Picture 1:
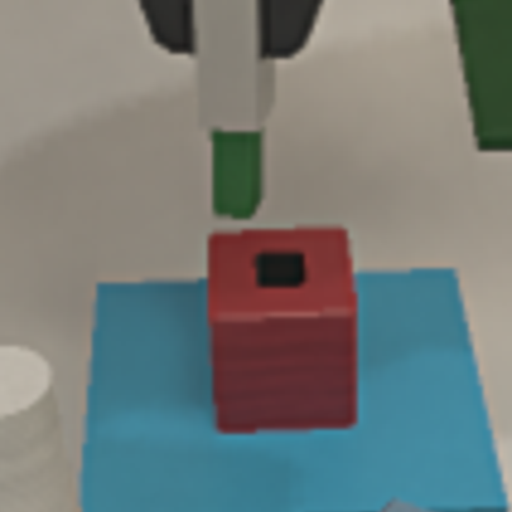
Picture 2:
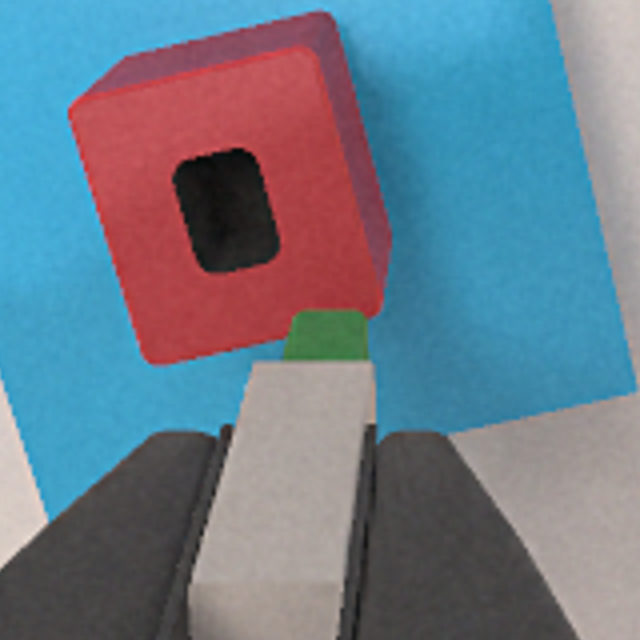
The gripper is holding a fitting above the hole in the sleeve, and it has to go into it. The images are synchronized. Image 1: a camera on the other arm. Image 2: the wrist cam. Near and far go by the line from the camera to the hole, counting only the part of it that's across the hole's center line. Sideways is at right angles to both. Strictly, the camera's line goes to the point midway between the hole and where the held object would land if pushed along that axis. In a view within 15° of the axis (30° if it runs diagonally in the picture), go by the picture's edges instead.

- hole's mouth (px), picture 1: [280, 269]
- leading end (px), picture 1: [238, 205]
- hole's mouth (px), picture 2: [226, 211]
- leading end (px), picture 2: [331, 358]
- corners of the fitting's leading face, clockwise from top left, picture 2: [291, 307], [368, 307], [370, 408], [295, 408]
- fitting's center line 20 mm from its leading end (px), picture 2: [305, 494]
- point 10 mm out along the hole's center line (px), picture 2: [206, 251]
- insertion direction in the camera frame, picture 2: [0.00, -0.28, 0.96]
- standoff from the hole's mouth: 2.6 mm
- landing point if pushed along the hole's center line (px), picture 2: [334, 346]
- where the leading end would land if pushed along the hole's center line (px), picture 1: [239, 223]
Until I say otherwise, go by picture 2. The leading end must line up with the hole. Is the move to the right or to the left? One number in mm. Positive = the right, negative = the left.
-10.6
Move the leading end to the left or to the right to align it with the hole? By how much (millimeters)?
10.6 mm left
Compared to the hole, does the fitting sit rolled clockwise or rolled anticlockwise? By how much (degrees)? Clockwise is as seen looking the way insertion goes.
13° clockwise
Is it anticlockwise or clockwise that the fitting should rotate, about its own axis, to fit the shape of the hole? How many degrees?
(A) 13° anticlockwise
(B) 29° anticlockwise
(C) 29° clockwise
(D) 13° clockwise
A
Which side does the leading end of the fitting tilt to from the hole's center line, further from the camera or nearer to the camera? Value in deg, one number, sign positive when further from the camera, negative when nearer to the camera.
-5
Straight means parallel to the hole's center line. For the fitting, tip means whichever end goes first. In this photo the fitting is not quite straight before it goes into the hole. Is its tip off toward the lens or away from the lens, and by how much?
Toward the lens, 5°
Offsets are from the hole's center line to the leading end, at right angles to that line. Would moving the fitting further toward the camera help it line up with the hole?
Yes
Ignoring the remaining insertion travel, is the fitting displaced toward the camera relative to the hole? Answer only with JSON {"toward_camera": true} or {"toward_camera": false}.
{"toward_camera": false}
